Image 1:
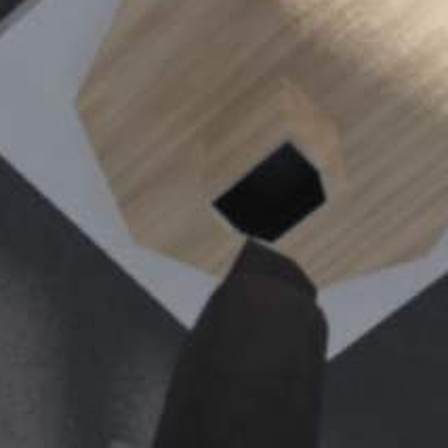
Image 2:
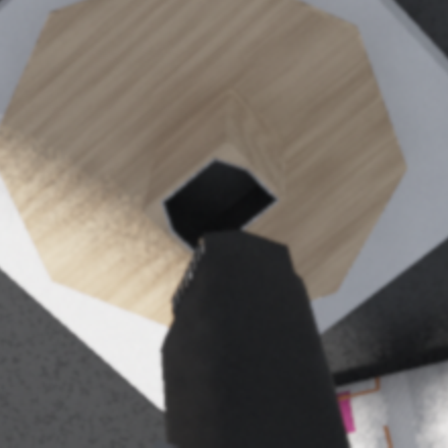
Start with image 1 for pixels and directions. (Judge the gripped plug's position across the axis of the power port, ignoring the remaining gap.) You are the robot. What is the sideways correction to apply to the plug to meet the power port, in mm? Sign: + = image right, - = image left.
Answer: +2.8 mm
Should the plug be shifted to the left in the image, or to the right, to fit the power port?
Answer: It should be shifted to the right.
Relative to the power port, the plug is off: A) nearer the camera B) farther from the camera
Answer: B
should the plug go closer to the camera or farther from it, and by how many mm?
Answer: closer to the camera, 2.1 mm
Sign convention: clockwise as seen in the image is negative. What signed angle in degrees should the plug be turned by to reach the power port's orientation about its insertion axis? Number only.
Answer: -22.2
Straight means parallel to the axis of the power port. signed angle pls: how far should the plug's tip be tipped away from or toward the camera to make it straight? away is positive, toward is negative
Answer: -1.7°
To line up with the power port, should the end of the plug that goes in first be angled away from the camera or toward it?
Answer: toward
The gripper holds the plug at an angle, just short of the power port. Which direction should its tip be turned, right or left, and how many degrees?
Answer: Left, 7.9 degrees
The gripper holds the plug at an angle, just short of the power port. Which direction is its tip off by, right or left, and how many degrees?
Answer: Right, 7.9 degrees
